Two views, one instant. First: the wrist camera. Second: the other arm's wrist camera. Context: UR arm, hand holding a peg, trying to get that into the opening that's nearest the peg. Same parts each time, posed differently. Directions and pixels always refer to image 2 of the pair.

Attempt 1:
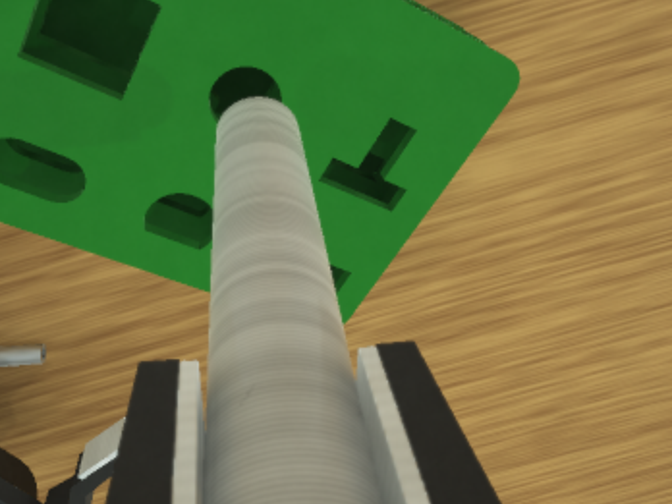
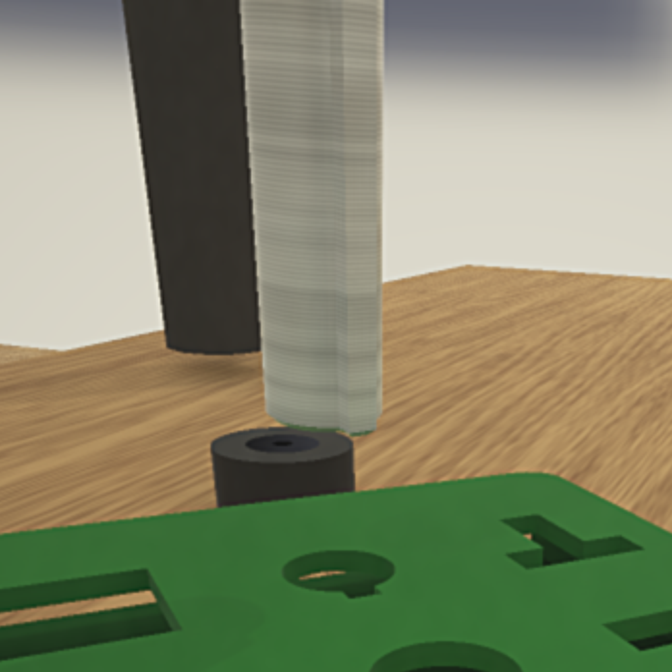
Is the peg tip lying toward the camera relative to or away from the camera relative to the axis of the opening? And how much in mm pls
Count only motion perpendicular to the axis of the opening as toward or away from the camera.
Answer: 2.7 mm away
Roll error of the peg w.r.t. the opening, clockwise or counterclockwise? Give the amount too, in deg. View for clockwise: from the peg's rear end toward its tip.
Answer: 9° counterclockwise
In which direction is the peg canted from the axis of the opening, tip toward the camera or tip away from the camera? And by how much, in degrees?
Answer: 4° away
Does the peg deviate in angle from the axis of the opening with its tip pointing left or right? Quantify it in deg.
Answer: 1° left
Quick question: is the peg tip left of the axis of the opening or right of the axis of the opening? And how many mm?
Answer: 1.0 mm left
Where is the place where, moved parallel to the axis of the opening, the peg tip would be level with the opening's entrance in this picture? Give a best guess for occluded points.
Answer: [332, 564]
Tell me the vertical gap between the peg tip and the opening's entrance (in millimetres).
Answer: 24.7

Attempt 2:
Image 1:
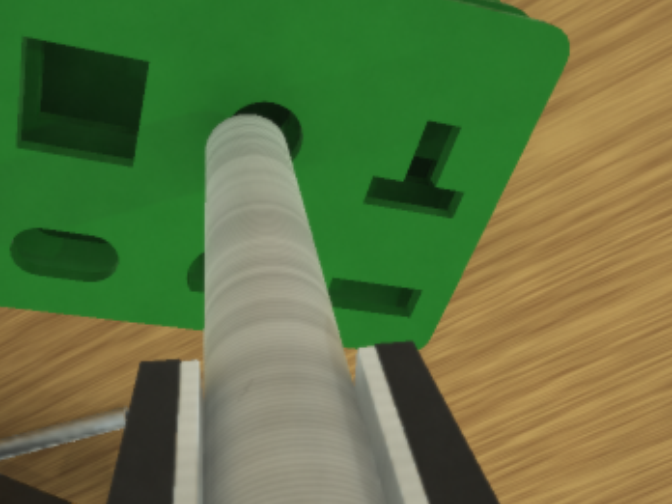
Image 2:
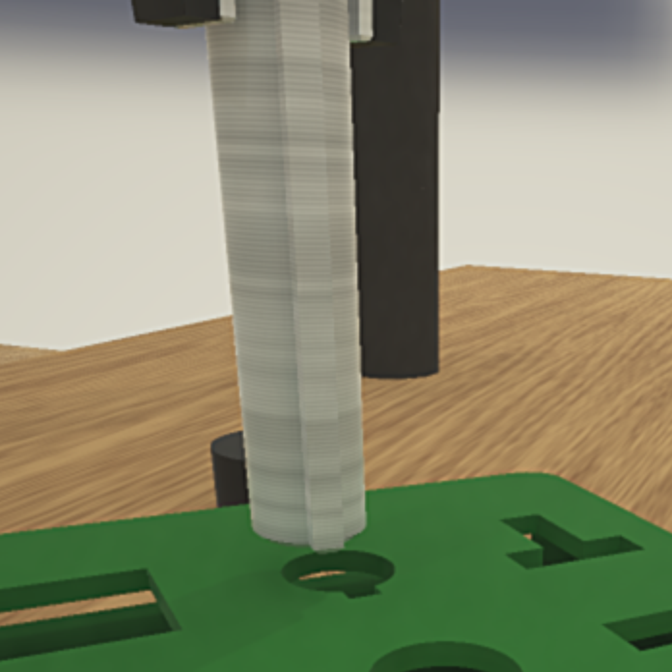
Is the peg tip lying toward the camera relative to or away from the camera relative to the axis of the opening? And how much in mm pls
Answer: 1.4 mm toward
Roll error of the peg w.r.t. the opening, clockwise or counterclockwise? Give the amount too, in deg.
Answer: 4° clockwise
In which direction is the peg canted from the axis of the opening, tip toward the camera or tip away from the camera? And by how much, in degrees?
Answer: 0°
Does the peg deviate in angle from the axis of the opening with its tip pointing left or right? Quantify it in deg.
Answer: 0°
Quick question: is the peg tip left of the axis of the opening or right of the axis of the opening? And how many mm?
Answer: 4.3 mm left
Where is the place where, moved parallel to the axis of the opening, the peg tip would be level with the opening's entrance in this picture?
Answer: [312, 573]
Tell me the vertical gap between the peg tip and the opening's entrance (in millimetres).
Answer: 7.5

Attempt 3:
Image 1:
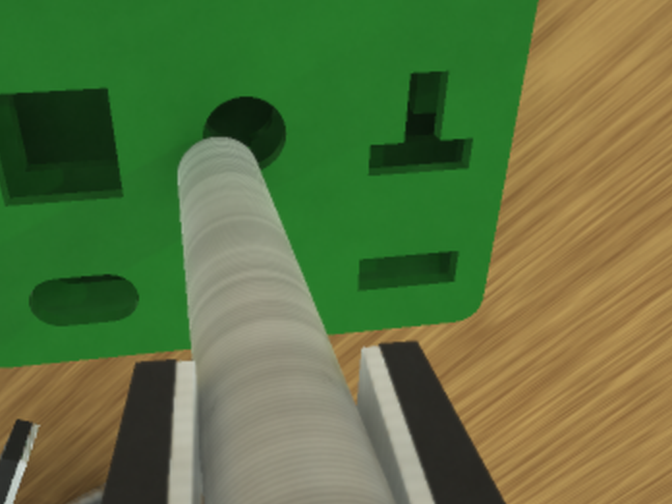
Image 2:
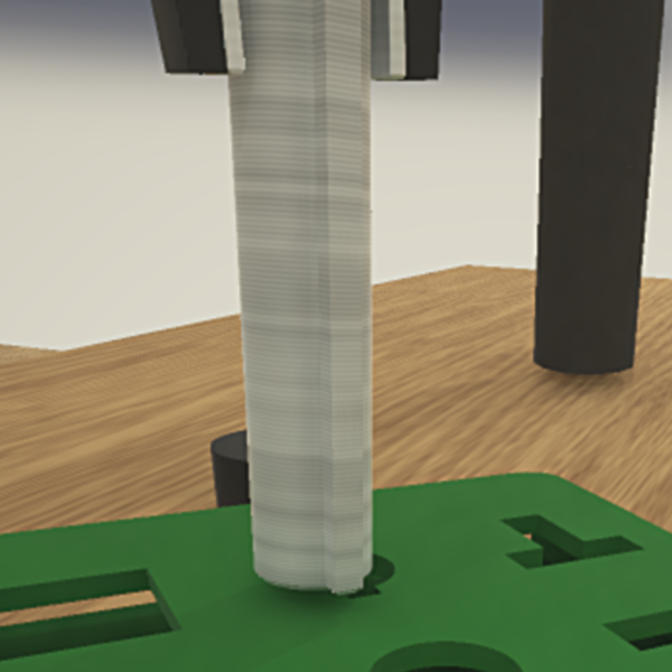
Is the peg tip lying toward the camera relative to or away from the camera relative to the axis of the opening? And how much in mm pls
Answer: 8.8 mm toward
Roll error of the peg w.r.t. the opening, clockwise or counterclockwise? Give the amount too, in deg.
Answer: 7° counterclockwise
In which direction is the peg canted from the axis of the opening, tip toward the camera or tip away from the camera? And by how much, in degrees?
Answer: 3° toward
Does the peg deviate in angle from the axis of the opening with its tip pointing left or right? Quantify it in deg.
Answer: 2° left
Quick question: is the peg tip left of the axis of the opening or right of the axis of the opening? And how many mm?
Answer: 4.0 mm left
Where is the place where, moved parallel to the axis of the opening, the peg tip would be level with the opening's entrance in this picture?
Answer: [314, 591]
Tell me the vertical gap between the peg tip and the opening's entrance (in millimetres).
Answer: 3.0

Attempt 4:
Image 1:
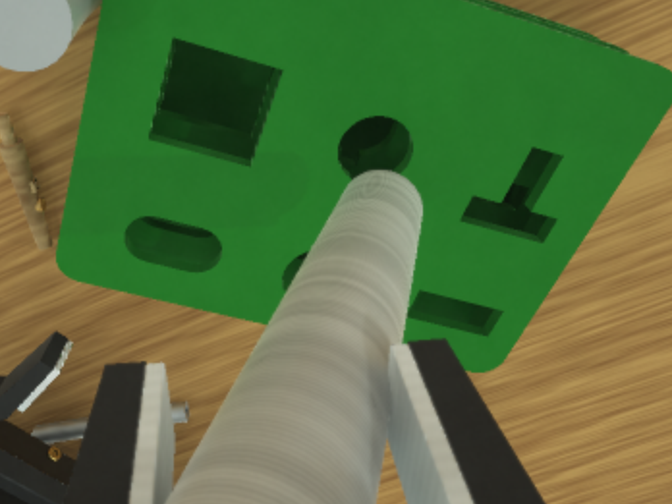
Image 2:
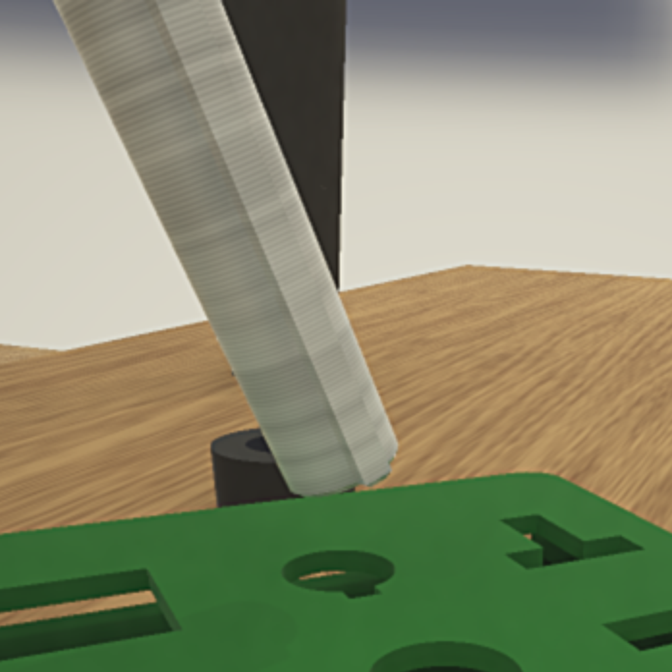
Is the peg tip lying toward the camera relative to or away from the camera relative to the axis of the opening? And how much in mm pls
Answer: 5.2 mm toward
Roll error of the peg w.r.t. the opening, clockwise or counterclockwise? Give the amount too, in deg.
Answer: 6° counterclockwise
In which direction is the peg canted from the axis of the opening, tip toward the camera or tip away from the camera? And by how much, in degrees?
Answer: 4° away
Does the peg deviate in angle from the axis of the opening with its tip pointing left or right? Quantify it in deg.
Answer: 21° right
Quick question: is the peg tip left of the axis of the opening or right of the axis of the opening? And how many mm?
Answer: 1.9 mm right
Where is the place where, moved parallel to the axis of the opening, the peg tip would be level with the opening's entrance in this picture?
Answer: [350, 581]
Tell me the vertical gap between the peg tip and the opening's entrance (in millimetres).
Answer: 18.2
